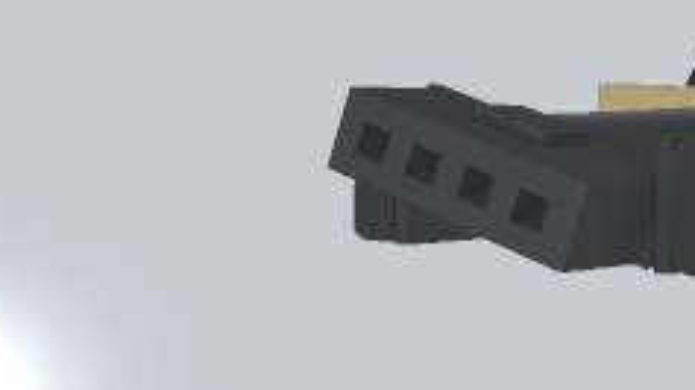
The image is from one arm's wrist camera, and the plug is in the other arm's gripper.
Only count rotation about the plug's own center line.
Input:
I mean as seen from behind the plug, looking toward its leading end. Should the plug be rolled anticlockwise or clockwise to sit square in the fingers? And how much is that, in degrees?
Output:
Clockwise, 16.8 deg
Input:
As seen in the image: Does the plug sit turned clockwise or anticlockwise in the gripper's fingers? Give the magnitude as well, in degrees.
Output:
Clockwise, 16.8 deg
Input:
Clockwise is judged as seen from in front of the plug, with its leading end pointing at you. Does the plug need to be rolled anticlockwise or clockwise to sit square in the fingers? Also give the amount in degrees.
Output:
Anticlockwise, 16.8 deg
